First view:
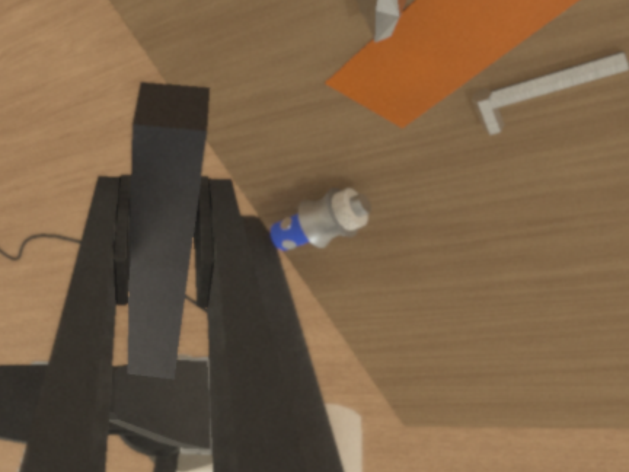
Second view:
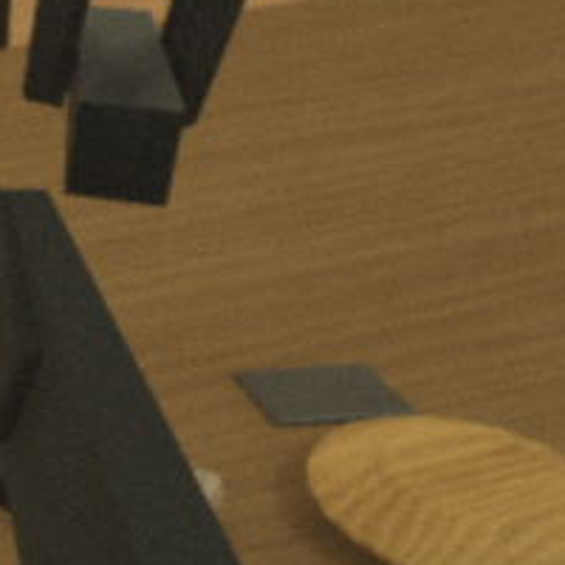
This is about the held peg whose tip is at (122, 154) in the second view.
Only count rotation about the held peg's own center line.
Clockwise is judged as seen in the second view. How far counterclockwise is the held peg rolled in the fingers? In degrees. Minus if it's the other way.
5
